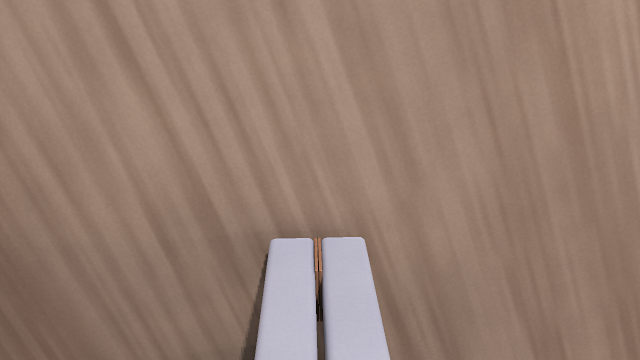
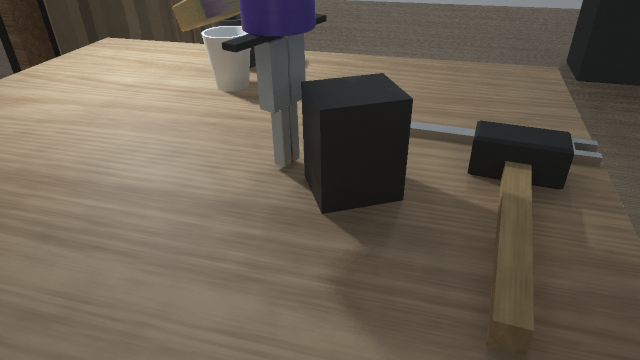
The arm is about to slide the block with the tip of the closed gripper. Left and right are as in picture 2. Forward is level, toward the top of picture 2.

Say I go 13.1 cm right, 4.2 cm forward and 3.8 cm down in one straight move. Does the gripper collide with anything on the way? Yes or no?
Yes
